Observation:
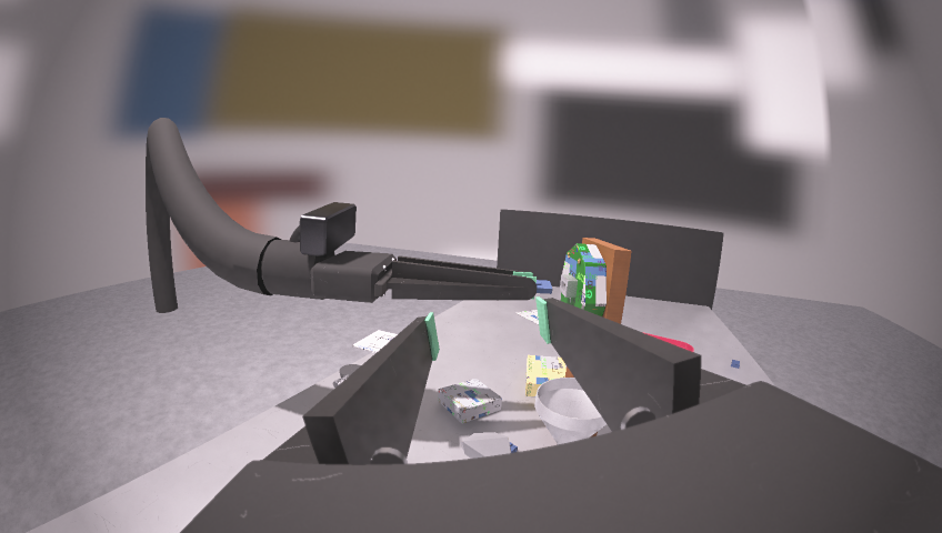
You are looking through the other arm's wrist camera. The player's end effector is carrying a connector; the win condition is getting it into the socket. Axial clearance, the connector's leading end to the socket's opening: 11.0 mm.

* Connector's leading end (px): (550, 287)
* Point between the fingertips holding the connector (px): (533, 285)
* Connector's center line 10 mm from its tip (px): (539, 286)
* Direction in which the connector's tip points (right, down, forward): [1.00, 0.07, 0.07]
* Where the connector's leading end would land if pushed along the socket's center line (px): (563, 287)
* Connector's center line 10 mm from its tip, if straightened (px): (539, 286)
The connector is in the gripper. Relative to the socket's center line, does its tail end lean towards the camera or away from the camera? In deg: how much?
2.9° towards
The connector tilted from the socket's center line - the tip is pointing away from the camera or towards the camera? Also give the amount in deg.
2.9° away
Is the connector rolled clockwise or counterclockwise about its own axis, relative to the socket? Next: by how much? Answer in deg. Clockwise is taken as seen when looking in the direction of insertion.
Hard to tell from this view: somewhere between 37.0° clockwise and 3.0° clockwise. I'd look again from closer, or from another side.
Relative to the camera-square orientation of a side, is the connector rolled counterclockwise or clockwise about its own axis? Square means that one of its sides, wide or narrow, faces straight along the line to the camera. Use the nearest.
Clockwise
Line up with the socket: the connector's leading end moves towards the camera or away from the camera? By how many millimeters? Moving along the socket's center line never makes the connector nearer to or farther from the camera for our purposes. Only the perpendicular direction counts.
Unclear from this view: probably between 7.0 mm towards and 9.0 mm away. A closer look or another angle would help.
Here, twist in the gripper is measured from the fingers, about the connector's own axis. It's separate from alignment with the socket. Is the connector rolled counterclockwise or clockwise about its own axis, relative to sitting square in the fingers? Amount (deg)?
Can't tell exactly from this view: somewhere between 38.0° clockwise and 5.0° clockwise. A closer look or another angle would help.
